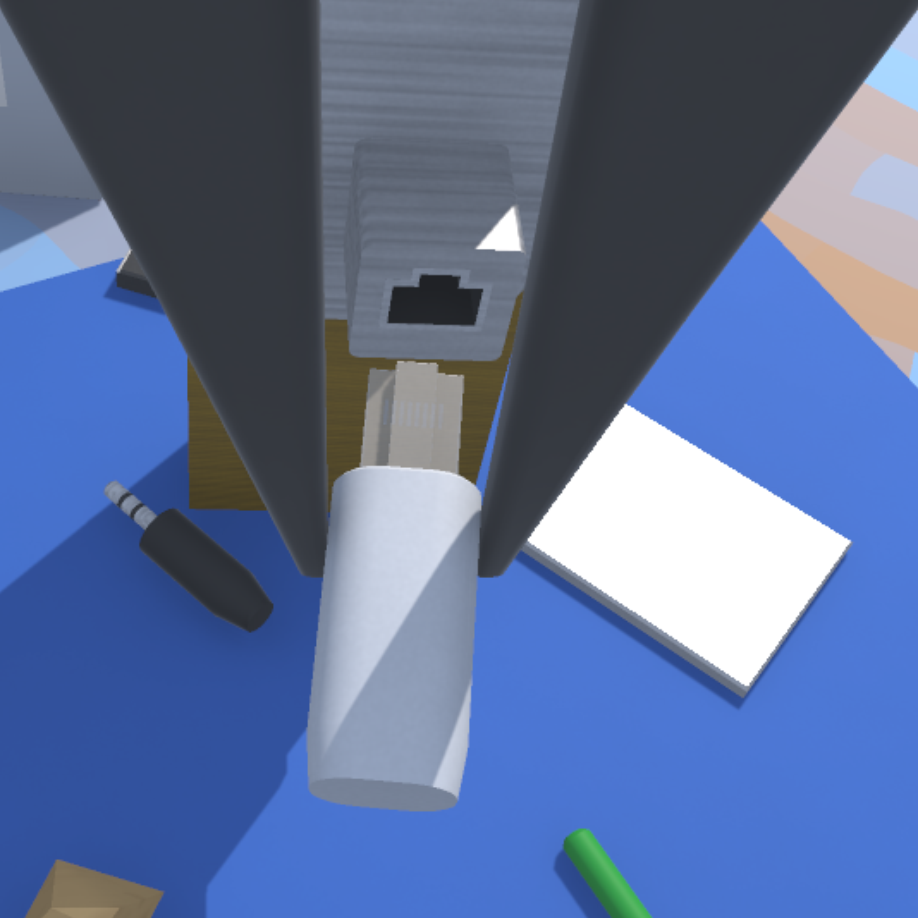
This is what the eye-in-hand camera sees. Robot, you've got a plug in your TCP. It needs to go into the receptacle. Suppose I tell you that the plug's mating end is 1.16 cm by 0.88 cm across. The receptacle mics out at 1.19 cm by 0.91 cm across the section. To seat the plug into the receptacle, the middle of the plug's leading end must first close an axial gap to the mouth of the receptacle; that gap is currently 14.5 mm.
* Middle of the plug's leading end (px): (415, 385)
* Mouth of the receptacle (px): (434, 306)
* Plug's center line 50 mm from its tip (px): (384, 774)
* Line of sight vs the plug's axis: 58°
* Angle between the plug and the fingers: 92°
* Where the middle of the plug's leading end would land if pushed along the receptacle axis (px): (408, 302)
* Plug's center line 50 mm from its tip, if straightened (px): (448, 747)
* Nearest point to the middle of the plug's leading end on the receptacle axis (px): (443, 389)
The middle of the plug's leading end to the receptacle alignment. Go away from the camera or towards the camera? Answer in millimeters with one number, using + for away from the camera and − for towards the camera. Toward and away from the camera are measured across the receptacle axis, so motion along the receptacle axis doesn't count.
1
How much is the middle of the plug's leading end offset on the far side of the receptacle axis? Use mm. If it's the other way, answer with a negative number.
-1
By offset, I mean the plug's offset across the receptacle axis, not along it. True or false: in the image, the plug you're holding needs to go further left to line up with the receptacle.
False
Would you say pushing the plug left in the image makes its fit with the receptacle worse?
Yes
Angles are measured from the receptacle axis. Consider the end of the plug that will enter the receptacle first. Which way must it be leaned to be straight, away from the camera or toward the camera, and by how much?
Away from the camera, 9°
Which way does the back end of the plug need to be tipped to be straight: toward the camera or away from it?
The back end needs to be tipped toward the camera.
